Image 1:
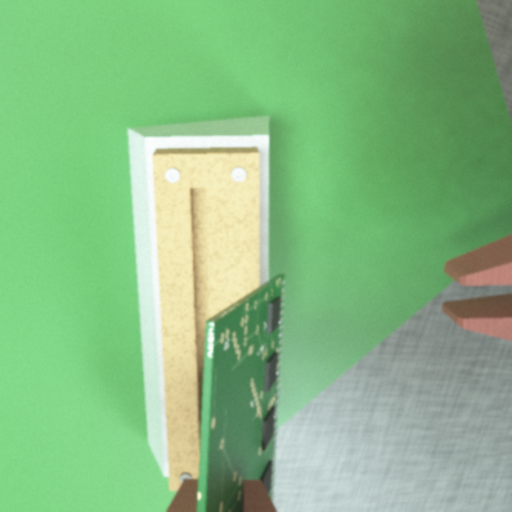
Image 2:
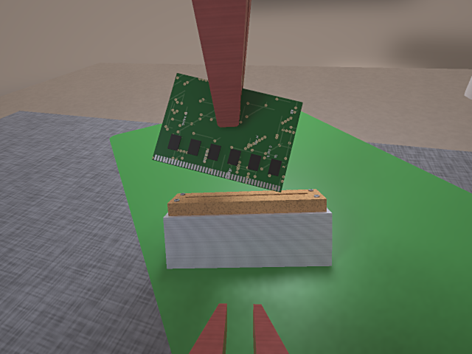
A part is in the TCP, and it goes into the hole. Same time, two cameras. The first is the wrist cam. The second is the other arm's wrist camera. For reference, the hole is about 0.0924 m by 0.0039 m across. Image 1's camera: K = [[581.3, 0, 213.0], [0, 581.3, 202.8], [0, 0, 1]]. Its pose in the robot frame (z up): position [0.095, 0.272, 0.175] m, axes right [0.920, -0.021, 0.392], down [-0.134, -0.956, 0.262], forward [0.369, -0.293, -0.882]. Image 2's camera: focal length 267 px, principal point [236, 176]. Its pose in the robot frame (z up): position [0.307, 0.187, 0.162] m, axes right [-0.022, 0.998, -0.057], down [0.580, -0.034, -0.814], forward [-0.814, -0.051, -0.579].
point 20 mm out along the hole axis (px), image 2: [244, 169]
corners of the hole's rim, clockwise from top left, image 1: [190, 188], [204, 188], [212, 467], [199, 467]

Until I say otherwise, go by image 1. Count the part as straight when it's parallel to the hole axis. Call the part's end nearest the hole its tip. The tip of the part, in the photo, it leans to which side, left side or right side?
right

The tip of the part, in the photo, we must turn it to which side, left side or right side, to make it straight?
left

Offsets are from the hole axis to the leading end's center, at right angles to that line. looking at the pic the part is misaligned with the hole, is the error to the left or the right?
to the right

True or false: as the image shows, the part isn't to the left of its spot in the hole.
True

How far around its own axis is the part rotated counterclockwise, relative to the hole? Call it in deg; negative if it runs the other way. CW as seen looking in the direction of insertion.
-1
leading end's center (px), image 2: [215, 176]
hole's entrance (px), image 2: [245, 195]
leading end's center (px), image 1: [273, 438]
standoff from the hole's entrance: 19.1 mm
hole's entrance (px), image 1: [202, 339]
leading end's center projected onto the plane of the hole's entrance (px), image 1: [269, 395]

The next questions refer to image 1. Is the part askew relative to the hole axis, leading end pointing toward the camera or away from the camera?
away

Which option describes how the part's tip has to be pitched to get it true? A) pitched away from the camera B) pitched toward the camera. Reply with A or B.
B
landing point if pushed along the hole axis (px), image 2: [217, 203]
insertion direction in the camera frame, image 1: [0.03, -0.29, 0.96]
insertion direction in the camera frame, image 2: [0.04, 0.98, 0.18]
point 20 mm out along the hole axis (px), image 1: [198, 378]

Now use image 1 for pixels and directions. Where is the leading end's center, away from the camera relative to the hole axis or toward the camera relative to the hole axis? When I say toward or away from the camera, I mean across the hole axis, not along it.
away
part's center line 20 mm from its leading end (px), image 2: [223, 147]
